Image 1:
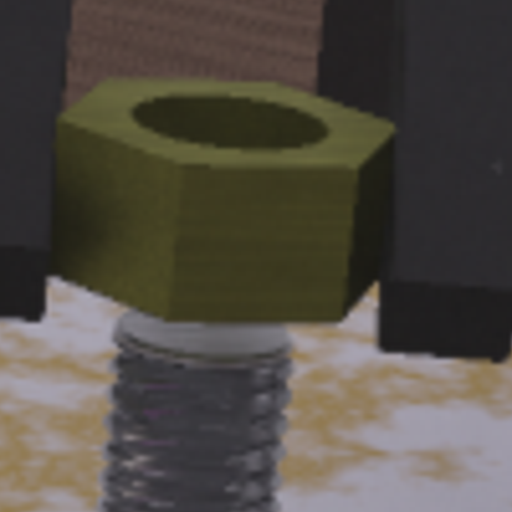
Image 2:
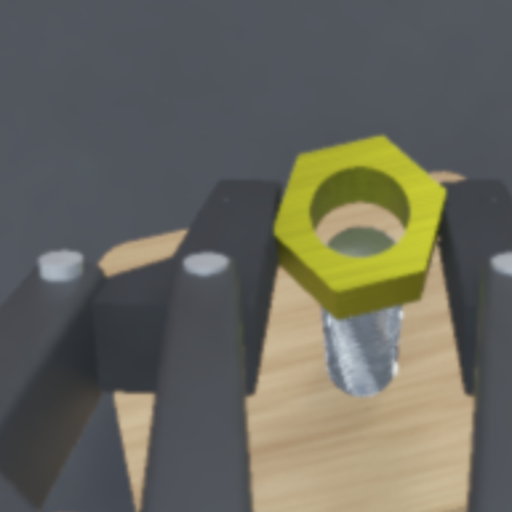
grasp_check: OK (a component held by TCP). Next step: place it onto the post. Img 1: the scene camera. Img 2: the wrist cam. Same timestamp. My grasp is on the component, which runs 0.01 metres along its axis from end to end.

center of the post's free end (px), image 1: x=205, y=328
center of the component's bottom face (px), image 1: x=214, y=277
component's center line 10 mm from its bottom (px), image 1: x=229, y=124
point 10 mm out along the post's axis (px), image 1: x=220, y=177
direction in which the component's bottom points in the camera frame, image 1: [-0.11, 0.95, 0.29]
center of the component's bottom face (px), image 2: x=360, y=245
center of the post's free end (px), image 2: x=361, y=263
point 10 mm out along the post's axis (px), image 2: x=362, y=231
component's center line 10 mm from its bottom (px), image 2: x=360, y=211
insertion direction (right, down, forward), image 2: [0.00, 0.53, 0.85]
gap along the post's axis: 0.37 cm
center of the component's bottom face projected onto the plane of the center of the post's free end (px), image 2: x=360, y=257
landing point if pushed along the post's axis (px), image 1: x=209, y=333

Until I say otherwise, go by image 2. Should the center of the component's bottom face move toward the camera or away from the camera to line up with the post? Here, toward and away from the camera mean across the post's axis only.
toward

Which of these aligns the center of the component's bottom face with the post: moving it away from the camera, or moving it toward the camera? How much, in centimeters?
toward, 0.10 cm
